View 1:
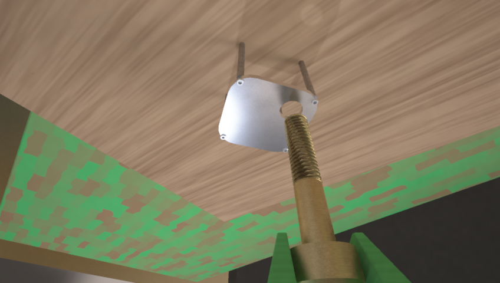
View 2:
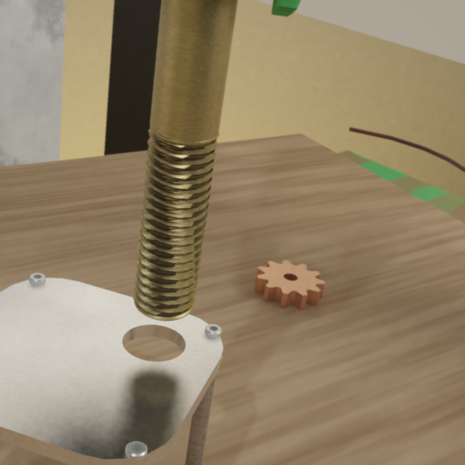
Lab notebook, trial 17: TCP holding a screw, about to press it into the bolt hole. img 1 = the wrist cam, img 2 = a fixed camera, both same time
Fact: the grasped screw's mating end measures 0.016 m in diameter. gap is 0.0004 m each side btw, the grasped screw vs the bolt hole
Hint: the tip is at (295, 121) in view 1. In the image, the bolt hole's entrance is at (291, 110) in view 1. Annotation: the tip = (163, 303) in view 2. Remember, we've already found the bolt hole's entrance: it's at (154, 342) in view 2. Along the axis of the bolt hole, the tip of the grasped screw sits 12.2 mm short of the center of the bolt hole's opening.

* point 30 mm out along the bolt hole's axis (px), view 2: (165, 242)
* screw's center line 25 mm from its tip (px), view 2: (173, 220)
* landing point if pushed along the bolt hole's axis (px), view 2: (159, 342)
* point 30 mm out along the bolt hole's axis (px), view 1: (297, 139)
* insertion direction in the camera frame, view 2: [-0.14, 0.89, 0.44]
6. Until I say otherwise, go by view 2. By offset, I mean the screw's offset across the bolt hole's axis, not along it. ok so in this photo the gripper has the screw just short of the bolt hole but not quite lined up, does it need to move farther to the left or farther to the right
farther to the left
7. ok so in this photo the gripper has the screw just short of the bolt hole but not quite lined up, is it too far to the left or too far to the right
too far to the right
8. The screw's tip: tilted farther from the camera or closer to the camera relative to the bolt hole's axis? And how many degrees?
5° farther
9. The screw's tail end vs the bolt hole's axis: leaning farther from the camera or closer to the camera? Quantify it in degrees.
5° closer
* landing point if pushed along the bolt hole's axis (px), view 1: (293, 110)
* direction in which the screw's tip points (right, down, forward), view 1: [-0.01, -0.77, 0.64]
